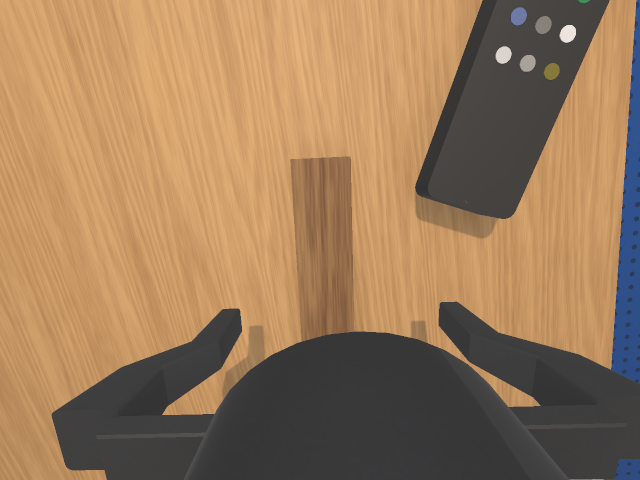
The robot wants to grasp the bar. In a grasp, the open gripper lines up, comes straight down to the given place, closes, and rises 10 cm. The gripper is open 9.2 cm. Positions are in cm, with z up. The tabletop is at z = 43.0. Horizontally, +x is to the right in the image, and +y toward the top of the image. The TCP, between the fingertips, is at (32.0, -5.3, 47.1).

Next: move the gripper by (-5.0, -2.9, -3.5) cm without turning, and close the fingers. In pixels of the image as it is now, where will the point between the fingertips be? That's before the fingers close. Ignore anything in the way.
(254, 332)

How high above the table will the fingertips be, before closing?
0.6 cm

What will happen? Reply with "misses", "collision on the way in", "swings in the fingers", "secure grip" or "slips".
collision on the way in

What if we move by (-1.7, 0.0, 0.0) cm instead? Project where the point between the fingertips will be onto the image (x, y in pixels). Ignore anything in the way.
(302, 317)

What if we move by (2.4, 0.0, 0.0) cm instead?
(390, 317)

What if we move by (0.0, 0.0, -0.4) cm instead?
(338, 313)

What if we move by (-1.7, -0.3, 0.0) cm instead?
(302, 322)

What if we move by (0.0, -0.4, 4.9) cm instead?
(349, 412)

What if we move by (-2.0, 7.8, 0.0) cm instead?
(292, 141)
